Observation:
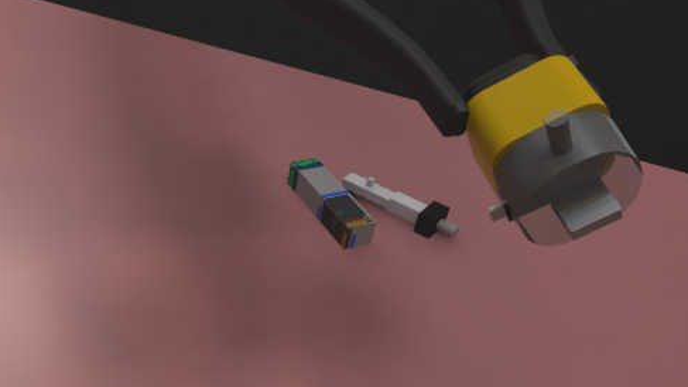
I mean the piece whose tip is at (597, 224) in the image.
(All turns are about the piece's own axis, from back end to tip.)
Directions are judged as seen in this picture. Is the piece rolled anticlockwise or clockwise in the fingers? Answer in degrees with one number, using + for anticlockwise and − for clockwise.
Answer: 31

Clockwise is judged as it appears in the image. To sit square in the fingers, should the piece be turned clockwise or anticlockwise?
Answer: clockwise

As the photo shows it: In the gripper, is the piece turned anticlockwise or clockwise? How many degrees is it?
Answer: anticlockwise, 31°

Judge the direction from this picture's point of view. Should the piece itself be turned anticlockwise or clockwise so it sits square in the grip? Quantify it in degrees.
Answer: clockwise, 31°
